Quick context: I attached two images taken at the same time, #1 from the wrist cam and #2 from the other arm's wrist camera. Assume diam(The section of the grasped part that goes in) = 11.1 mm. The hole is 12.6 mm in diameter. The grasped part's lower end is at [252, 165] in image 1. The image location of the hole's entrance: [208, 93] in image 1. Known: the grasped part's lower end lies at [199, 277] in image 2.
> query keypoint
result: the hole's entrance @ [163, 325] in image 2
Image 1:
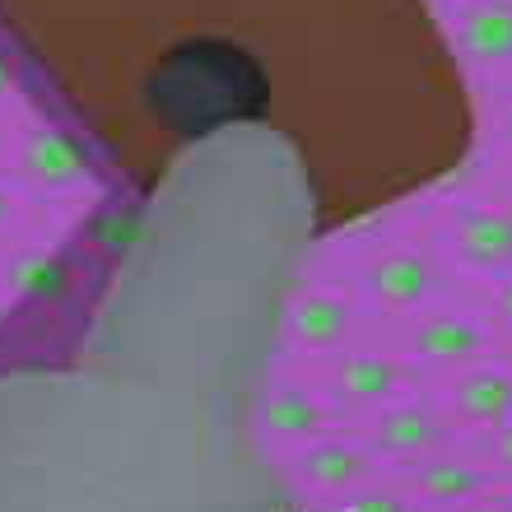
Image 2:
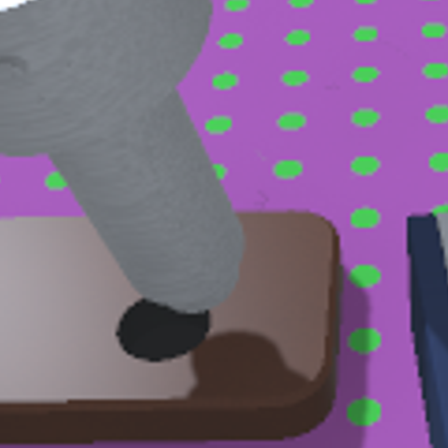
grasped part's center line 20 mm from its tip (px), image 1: [203, 290]
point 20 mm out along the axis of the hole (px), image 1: [210, 207]
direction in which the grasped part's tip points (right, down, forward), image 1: [0.14, -0.73, 0.67]
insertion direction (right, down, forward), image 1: [-0.11, -0.73, 0.68]
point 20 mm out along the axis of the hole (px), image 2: [135, 214]
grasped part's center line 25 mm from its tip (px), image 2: [136, 164]
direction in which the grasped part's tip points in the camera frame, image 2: [0.17, 0.57, 0.81]
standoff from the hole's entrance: 7 mm
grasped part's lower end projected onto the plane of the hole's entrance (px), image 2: [207, 315]
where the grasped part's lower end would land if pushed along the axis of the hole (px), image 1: [250, 126]
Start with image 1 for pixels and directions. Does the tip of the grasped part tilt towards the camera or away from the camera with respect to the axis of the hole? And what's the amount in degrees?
2 degrees towards
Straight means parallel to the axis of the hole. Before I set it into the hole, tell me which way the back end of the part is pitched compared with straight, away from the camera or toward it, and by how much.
Away from the camera by 2°
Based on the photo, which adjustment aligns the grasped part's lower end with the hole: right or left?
left
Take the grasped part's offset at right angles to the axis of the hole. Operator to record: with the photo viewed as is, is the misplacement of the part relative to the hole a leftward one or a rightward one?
Rightward
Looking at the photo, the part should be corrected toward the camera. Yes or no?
Yes
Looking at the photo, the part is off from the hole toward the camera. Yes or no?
No
